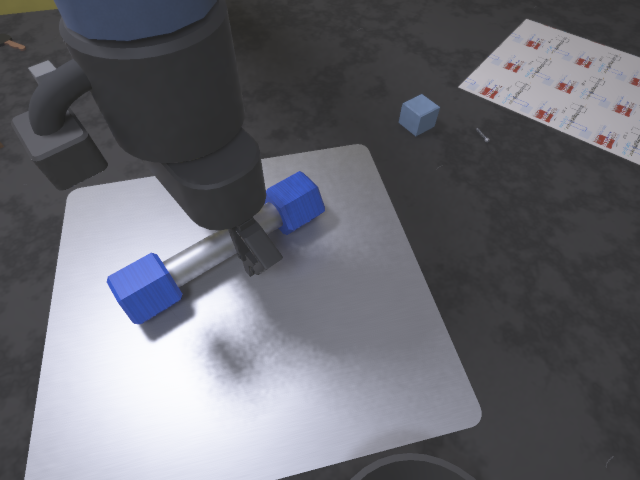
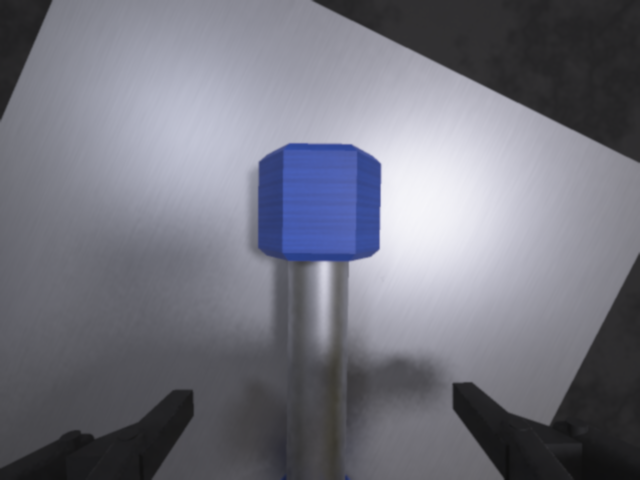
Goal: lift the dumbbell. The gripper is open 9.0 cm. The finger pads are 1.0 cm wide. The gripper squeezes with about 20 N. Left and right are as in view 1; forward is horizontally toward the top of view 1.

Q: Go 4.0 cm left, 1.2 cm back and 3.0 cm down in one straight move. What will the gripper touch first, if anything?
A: Nothing
